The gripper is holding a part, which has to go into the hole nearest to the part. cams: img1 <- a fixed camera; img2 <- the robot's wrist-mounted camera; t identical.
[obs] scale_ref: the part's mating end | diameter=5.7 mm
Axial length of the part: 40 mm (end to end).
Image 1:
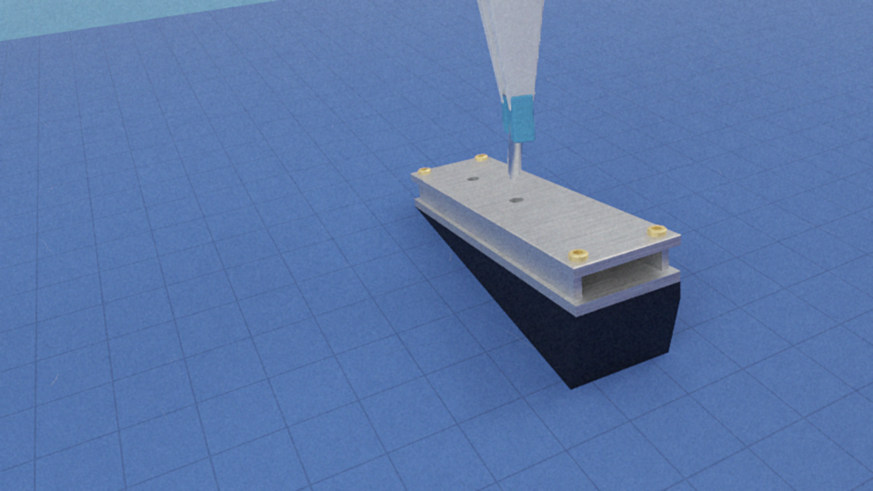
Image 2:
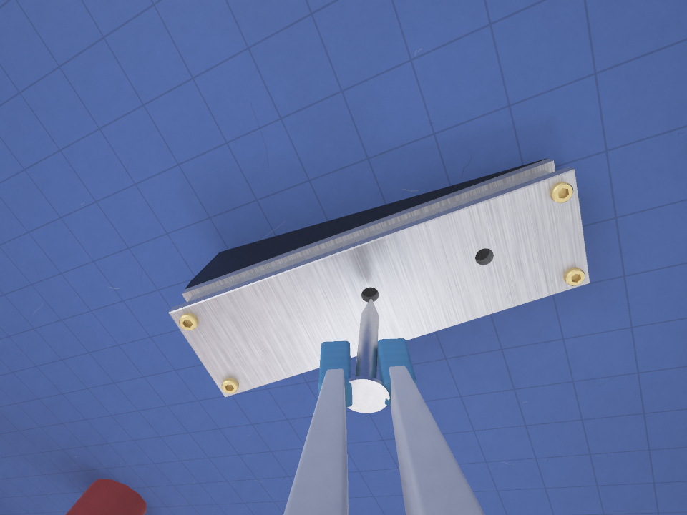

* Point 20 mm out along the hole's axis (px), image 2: (375, 327)
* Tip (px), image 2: (370, 299)
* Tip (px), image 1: (512, 188)
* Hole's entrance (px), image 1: (516, 200)
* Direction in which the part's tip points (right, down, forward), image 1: [0.00, 0.88, 0.48]
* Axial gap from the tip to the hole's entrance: 5.2 mm
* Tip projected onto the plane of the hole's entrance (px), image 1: (513, 200)
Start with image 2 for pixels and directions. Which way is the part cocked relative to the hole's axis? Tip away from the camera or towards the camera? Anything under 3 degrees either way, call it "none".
Towards
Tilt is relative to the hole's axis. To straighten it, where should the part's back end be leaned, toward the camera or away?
It should be leaned toward the camera.
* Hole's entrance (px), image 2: (370, 294)
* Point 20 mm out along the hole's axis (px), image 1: (512, 153)
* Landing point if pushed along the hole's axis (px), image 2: (369, 292)
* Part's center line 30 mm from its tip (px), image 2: (366, 366)
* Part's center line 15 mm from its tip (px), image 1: (515, 154)
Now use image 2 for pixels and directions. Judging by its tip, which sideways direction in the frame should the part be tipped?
Left
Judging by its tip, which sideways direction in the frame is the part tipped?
Right
